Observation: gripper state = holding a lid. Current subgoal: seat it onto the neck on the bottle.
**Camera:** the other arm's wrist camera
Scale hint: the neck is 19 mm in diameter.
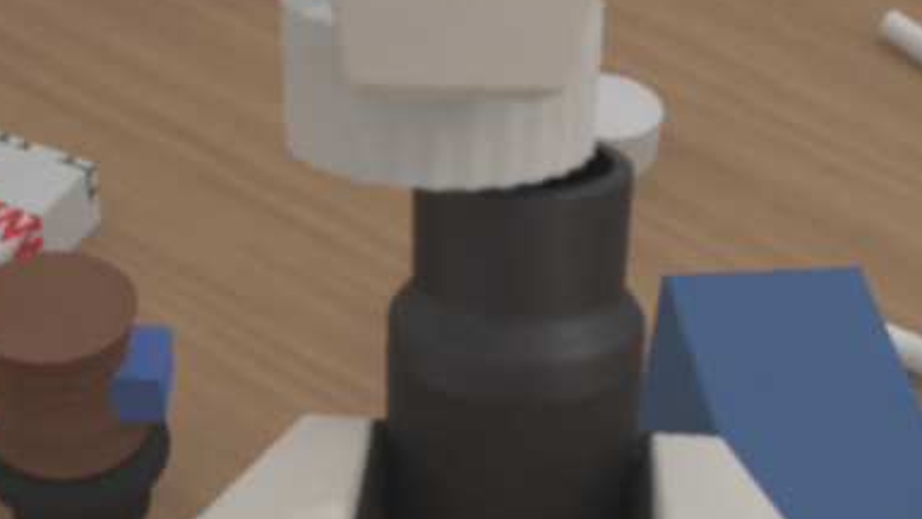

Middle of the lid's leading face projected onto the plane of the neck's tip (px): [439, 159]
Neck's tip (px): [523, 159]
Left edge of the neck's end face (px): [413, 156]
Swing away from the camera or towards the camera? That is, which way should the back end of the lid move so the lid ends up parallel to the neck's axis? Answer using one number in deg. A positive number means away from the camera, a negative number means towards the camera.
0
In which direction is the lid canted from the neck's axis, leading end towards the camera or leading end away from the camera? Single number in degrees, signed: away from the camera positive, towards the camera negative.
0
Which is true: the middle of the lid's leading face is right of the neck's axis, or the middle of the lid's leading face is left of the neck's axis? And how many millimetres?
7.2 mm left
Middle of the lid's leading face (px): [440, 140]
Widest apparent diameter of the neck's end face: 221 px
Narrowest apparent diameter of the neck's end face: 67 px
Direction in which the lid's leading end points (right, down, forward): [-0.02, 0.86, 0.51]
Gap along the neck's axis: 1.6 mm
